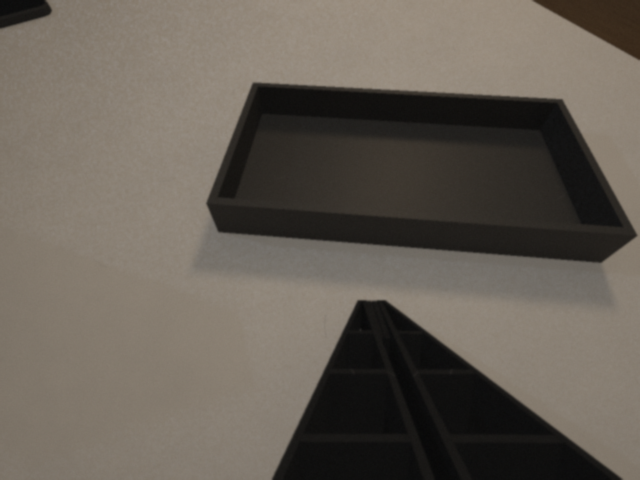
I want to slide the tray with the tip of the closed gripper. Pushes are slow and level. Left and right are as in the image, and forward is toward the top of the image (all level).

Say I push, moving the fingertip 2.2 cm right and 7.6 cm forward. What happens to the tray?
It slides along with almost no turn.

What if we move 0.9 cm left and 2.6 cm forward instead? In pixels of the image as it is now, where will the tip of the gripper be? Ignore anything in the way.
(344, 258)
